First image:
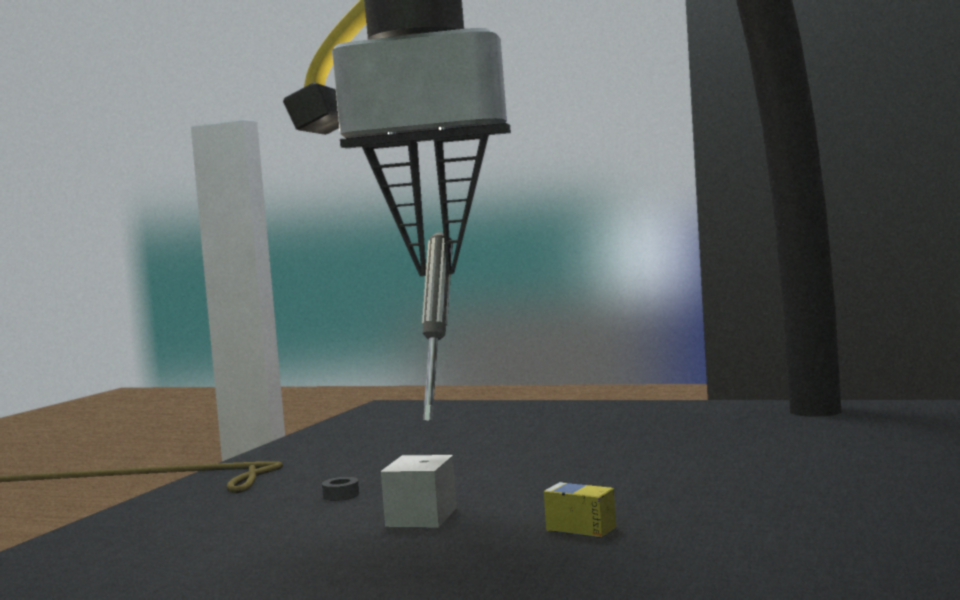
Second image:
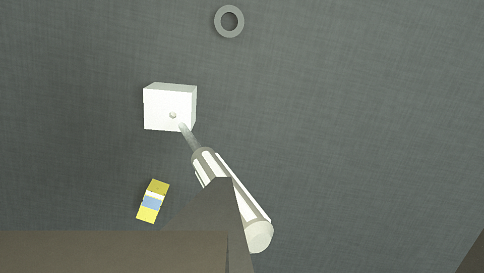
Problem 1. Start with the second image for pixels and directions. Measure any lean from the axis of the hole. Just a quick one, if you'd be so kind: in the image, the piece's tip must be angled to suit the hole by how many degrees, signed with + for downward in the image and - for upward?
+3.5°

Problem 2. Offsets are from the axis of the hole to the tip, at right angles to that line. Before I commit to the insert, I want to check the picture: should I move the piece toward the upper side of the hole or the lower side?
Move it toward the upper side in the picture.

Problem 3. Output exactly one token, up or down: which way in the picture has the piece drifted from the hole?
down

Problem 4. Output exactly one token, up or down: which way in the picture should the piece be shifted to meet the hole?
up

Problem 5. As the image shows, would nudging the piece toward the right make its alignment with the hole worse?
Yes

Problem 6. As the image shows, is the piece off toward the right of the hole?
Yes

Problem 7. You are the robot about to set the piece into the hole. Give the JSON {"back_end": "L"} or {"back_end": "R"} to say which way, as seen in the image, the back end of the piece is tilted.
{"back_end": "R"}

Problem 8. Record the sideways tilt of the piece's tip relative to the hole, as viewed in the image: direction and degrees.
Left, 22.3°
